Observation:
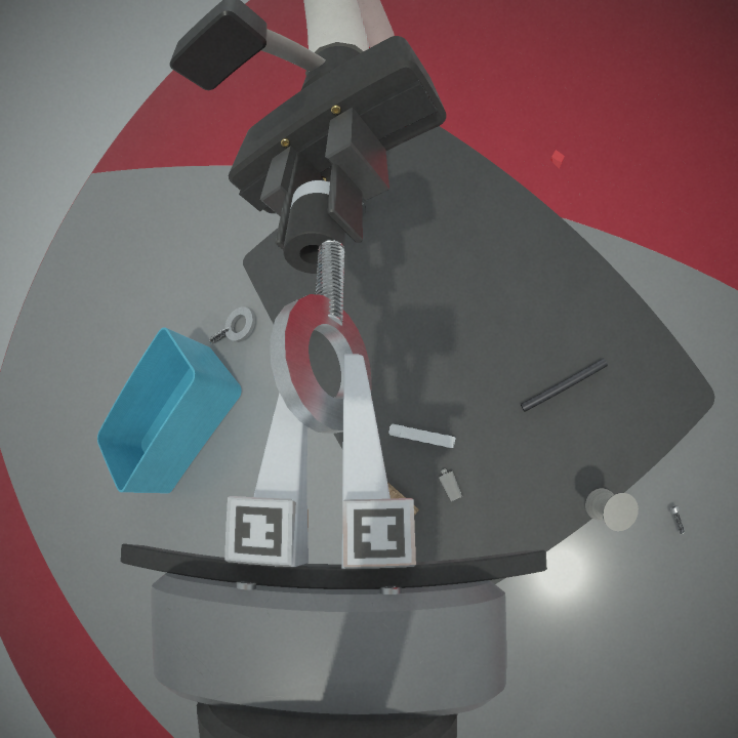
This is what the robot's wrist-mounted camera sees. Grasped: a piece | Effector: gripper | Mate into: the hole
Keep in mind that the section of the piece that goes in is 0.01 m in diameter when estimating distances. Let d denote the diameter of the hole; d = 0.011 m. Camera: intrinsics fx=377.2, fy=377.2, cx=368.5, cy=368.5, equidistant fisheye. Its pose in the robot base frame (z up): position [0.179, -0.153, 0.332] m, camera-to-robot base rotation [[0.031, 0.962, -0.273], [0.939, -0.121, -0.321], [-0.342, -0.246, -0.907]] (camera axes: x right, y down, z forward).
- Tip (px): (331, 248)
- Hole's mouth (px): (313, 254)
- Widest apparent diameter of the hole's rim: 28 px
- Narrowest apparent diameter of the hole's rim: 19 px
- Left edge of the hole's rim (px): (299, 253)
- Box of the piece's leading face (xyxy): [319, 239, 344, 256]
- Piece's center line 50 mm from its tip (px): (326, 370)
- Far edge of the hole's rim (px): (313, 263)
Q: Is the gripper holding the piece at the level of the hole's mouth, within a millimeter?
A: Yes
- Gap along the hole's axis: 0.9 mm
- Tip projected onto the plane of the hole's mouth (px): (331, 246)
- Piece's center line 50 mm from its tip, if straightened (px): (326, 367)
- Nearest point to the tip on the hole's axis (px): (313, 256)
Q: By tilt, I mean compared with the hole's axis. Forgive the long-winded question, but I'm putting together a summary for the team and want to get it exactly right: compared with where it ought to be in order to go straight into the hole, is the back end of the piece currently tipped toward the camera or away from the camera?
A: Away
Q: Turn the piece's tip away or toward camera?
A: away
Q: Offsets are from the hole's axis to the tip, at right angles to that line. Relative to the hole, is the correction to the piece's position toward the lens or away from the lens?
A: Away from the lens
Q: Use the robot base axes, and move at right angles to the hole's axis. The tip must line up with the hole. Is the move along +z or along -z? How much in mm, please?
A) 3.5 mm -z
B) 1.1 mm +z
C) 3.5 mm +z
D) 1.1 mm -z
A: D
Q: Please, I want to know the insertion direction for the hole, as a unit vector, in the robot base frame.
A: [-0.98, -0.05, -0.17]
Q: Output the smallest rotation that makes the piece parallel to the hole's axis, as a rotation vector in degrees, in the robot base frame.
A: [0, -2, 1]
